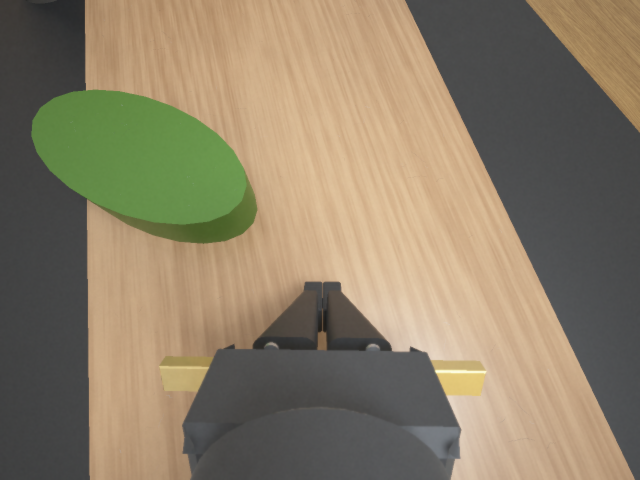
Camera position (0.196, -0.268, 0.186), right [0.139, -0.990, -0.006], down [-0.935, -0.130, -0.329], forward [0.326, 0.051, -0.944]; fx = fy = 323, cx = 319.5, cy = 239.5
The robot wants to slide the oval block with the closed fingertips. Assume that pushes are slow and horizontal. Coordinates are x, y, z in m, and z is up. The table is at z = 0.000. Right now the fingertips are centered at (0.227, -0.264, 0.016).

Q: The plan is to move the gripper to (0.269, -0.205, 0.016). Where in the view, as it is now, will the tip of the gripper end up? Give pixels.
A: (232, 205)

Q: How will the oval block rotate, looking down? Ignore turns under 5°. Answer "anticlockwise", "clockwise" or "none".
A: none
